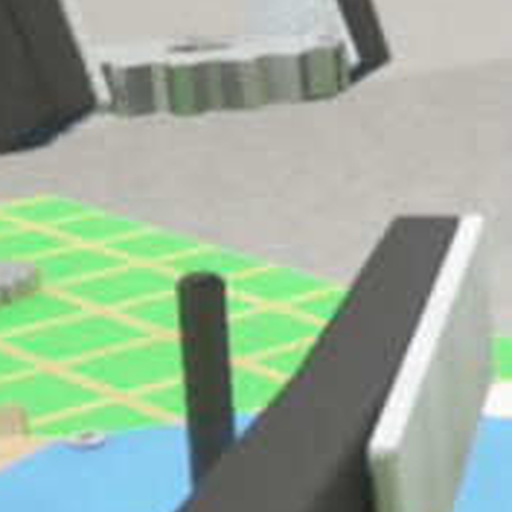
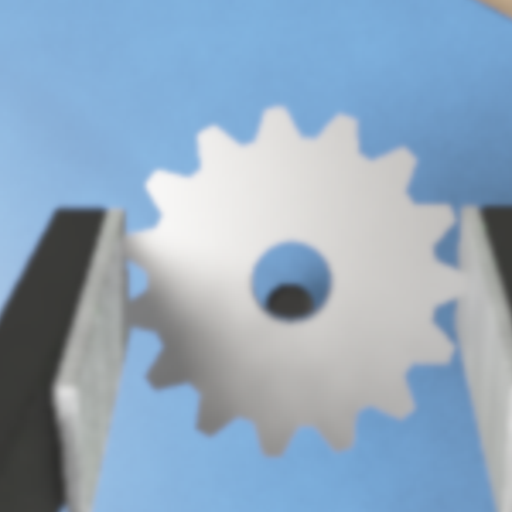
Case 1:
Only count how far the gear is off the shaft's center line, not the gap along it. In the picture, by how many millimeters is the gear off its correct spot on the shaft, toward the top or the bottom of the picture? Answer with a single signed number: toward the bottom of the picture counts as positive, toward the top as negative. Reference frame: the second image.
-4.1 mm
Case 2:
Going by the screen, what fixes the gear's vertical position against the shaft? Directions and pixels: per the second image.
Bring it lower
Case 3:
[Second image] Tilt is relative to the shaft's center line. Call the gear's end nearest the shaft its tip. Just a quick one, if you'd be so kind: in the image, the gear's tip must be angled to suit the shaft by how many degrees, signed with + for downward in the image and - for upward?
+3°
